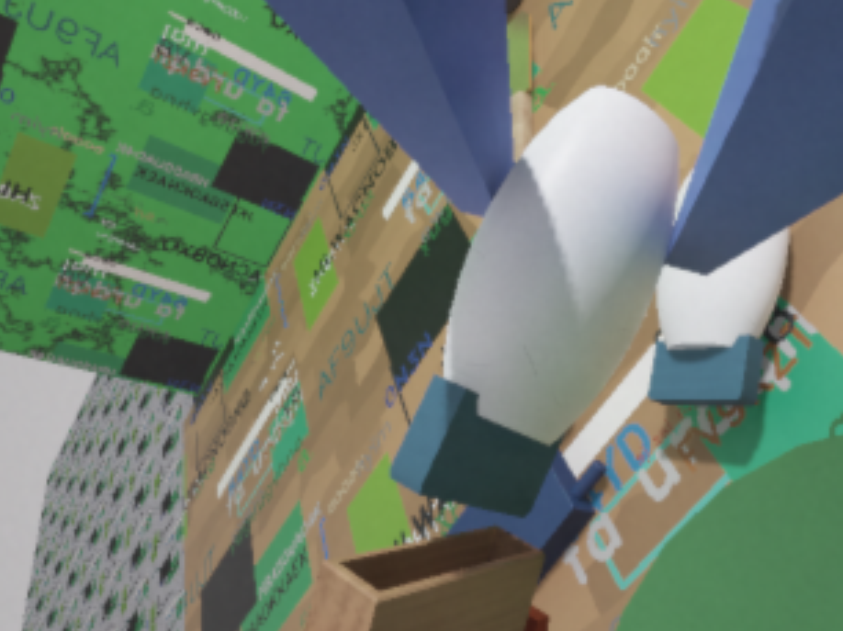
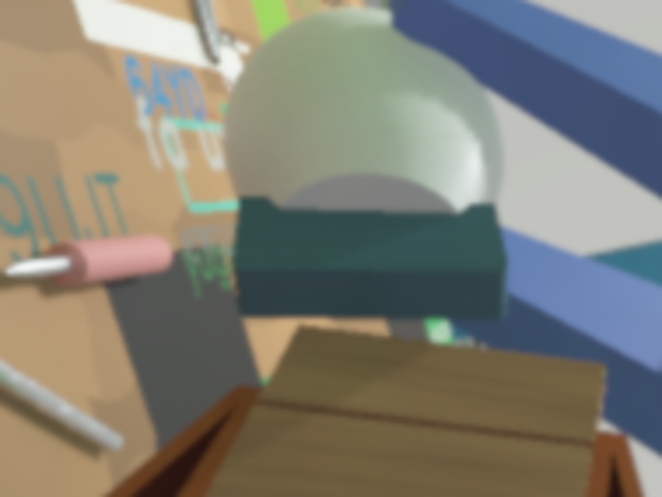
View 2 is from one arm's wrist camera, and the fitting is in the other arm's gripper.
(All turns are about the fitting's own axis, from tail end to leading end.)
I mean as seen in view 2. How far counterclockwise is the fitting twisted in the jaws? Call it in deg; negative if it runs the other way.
29
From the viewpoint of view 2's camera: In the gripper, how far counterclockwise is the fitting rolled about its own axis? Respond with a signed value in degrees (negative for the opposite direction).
29
